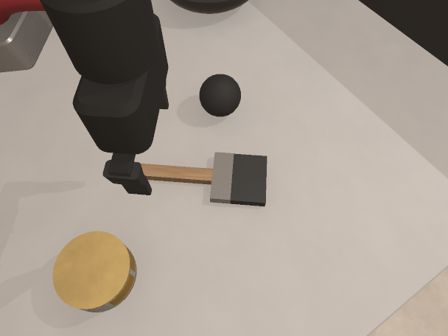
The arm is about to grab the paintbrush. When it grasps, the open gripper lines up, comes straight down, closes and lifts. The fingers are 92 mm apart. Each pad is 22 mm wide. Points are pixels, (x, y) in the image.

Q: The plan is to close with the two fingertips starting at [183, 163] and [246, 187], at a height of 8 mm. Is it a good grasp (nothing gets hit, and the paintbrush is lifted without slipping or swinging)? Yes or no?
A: No
